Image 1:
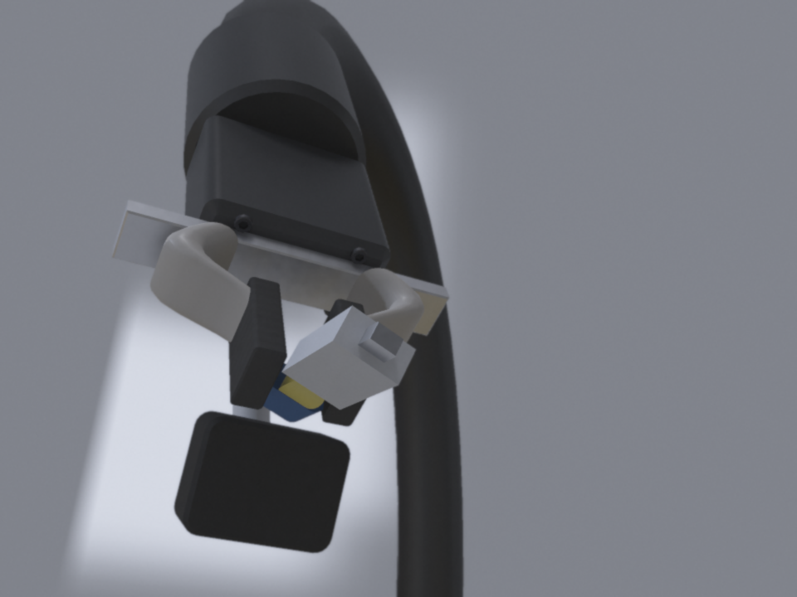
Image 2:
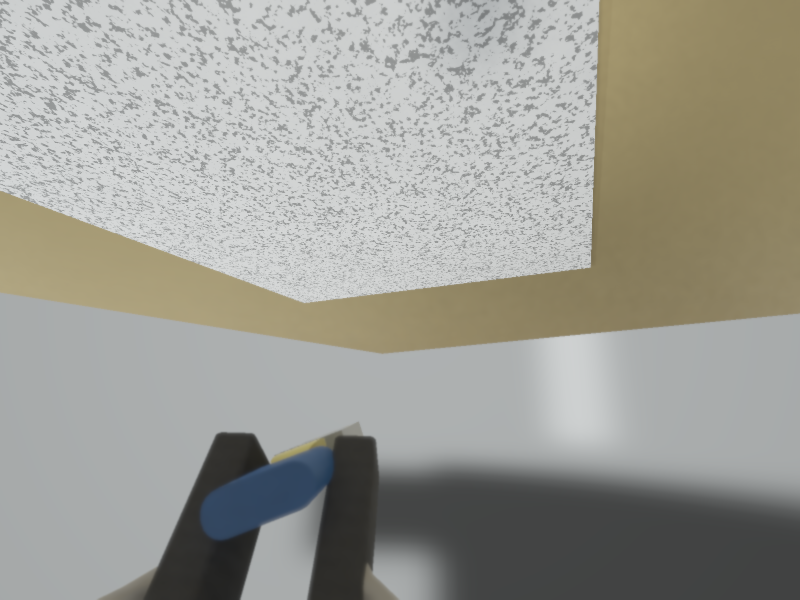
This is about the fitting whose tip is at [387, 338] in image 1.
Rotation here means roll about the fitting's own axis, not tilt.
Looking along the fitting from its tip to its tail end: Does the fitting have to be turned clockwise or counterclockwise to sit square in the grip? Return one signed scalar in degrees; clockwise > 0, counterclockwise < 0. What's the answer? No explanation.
-21
